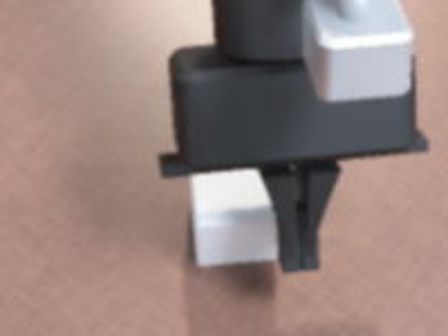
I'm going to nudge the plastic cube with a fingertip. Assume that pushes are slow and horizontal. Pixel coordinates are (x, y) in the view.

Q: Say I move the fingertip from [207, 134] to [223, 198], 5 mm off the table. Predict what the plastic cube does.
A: It slides along with almost no turn.
